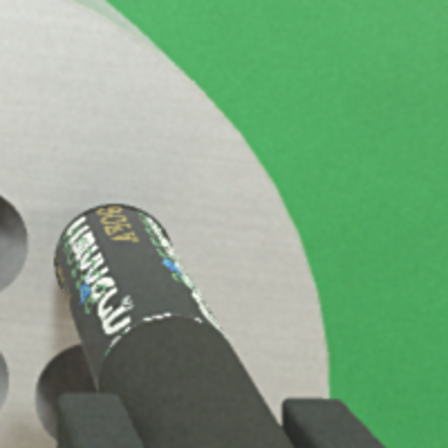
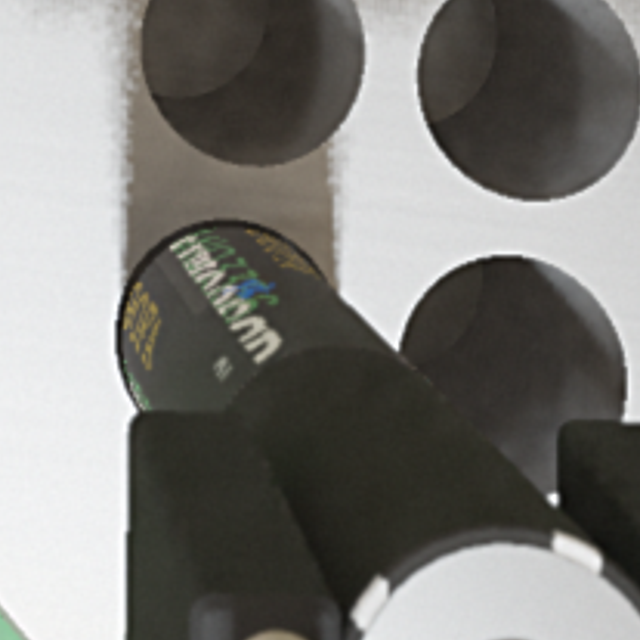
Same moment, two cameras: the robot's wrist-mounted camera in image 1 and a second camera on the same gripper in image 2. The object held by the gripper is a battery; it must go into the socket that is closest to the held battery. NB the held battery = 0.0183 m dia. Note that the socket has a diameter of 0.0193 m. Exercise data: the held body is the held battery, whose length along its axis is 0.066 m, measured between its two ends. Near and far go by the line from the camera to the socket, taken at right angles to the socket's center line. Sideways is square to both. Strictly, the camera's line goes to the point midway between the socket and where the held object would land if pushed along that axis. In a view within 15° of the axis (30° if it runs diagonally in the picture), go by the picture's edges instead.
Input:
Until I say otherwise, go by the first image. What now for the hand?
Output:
It's lined up and straight, so guide it straight in.
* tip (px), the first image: [113, 260]
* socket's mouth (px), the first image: [113, 261]
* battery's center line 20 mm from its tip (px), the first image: [143, 326]
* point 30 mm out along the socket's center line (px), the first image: [163, 366]
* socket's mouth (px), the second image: [229, 340]
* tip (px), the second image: [231, 342]
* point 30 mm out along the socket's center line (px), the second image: [324, 469]
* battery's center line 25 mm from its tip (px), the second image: [308, 446]
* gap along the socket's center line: 0.2 mm
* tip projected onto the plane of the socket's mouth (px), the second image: [230, 341]
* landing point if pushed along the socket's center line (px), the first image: [113, 260]
